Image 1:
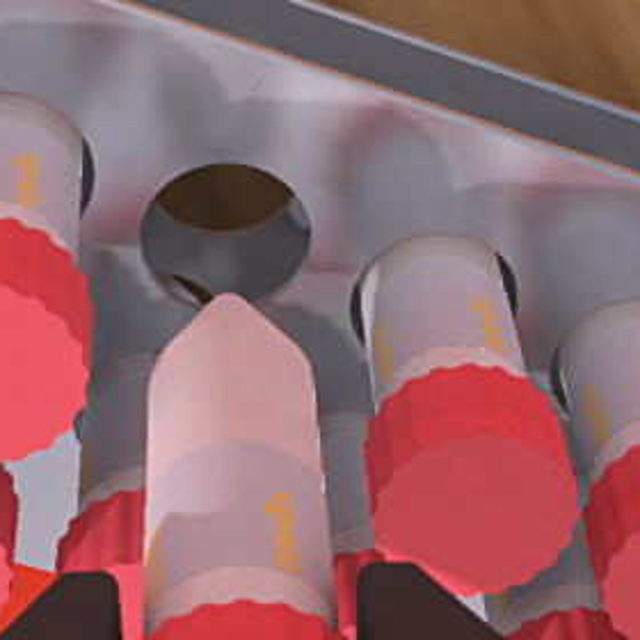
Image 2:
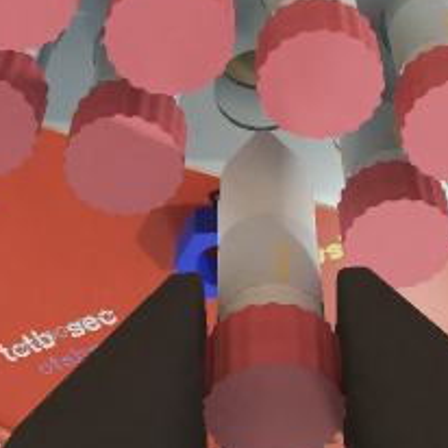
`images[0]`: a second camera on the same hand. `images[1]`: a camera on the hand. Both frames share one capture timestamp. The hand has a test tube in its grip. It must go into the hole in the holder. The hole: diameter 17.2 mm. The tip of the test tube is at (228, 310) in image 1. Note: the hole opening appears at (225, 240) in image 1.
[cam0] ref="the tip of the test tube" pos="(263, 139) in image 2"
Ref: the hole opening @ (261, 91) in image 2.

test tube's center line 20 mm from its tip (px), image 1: (233, 435)
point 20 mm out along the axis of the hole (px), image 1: (230, 352)
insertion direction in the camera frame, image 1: [-0.02, -0.63, 0.78]
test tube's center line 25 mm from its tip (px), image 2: (267, 229)
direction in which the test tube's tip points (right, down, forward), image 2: [-0.02, -0.63, 0.78]
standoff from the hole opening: 14 mm
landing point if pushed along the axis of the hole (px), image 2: (262, 95)
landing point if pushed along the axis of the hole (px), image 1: (224, 232)

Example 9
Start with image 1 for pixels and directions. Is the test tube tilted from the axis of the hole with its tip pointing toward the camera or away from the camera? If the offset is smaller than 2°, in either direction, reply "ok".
ok

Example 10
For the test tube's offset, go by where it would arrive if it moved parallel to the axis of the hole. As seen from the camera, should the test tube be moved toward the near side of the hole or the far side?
far

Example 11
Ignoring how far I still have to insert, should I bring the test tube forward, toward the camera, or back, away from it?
I should bring it back.

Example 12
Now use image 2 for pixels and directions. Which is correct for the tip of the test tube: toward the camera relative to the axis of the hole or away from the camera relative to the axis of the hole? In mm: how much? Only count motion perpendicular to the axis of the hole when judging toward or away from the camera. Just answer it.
1 mm away
